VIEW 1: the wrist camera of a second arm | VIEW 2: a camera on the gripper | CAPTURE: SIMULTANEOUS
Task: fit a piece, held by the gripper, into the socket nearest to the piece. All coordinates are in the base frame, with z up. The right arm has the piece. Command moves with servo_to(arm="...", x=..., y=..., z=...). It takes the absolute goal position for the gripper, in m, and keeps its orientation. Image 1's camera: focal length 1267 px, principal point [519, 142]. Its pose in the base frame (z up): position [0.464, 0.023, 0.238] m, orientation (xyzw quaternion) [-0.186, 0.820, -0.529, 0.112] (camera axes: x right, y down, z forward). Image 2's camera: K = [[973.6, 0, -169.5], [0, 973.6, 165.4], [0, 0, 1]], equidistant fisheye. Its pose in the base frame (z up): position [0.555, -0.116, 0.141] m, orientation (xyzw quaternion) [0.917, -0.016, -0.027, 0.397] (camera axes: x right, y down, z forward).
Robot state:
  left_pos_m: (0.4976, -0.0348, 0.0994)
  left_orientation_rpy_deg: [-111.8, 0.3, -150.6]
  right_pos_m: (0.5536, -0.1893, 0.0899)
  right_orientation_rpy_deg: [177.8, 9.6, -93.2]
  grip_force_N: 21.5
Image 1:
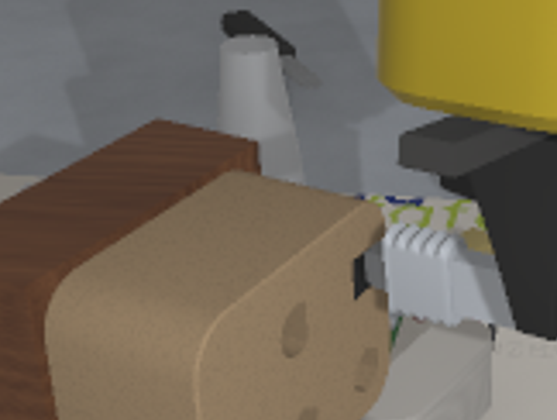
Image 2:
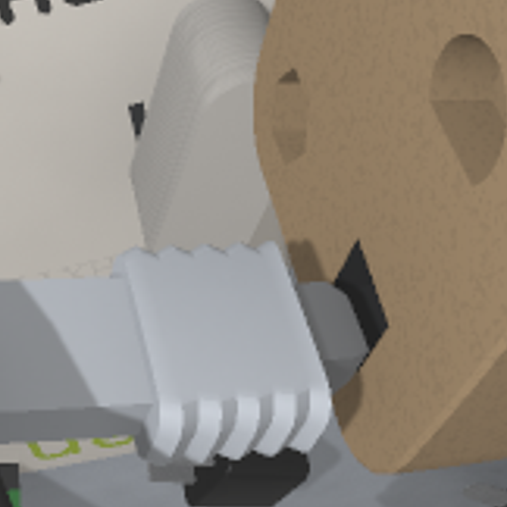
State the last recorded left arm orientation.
[-111.8, 0.3, -150.6]
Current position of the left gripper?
(0.4976, -0.0348, 0.0994)
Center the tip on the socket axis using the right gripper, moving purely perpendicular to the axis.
servo_to(arm="right", x=0.5536, y=-0.1862, z=0.0883)
